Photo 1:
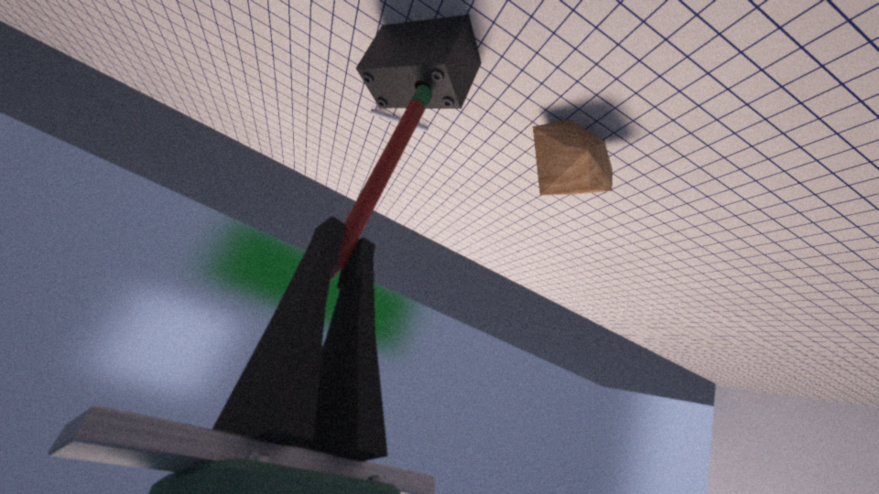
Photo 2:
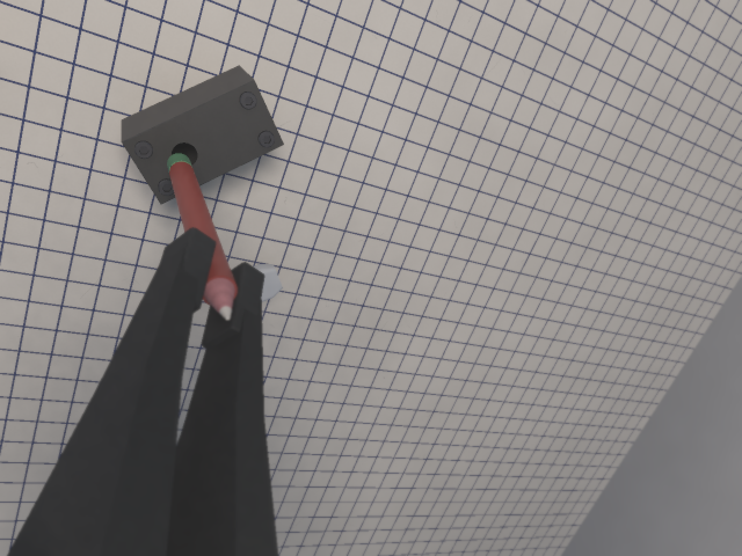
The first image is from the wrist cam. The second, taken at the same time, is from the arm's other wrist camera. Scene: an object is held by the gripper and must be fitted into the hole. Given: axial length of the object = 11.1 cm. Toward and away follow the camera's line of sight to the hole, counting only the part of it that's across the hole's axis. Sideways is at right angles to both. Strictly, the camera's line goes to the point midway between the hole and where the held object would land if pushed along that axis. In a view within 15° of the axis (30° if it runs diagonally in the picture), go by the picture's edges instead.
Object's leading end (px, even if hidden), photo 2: (178, 163)
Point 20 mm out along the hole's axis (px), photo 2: (189, 171)
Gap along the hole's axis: 3 mm
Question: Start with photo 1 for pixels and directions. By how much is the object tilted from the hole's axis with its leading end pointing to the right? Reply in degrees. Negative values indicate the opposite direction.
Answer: 1
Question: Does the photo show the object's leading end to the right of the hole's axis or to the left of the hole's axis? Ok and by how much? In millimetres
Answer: Right, 2 mm
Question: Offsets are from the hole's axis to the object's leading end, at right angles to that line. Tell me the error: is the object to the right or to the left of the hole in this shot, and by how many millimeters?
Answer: To the right, 2 millimeters
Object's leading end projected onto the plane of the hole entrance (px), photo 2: (178, 161)
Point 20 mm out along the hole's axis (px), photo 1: (408, 117)
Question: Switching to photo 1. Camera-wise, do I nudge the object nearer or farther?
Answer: farther
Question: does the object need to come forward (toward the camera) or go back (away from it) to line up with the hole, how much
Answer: back, 3 mm
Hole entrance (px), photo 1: (423, 88)
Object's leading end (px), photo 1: (425, 90)
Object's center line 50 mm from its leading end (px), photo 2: (194, 214)
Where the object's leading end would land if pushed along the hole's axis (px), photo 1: (427, 86)
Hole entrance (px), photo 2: (184, 155)
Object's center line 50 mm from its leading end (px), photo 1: (384, 169)
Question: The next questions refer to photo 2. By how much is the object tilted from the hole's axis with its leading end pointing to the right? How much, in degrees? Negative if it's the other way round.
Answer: -1
